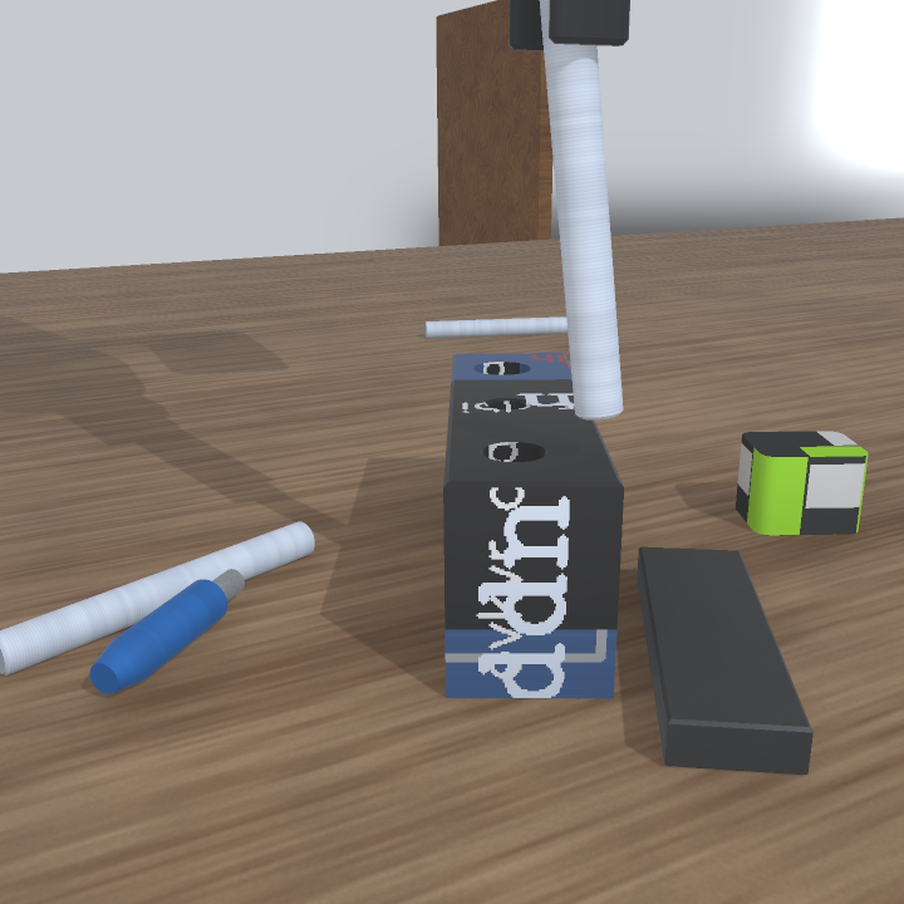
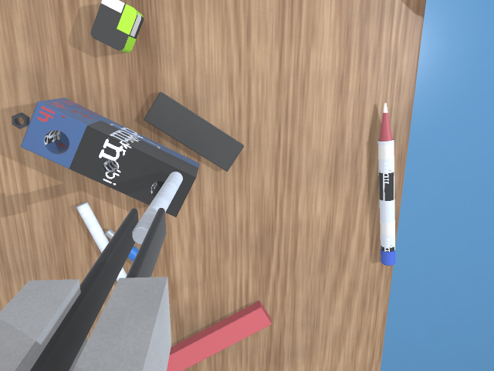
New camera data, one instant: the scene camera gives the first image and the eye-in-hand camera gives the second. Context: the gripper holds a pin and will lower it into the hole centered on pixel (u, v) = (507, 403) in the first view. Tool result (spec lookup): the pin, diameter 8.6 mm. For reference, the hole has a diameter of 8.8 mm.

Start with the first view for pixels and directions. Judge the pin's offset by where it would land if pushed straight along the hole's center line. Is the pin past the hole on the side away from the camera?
No

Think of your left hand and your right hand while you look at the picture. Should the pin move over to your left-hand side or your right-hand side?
It should move over to the left-hand side.

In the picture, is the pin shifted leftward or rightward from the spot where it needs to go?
It's shifted rightward.

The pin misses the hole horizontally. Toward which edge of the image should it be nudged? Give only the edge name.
left

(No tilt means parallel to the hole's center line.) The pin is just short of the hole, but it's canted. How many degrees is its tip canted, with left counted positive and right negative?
-6°

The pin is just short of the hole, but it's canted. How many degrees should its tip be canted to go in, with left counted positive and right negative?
+6°

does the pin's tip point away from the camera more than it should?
no

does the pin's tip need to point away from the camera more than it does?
yes
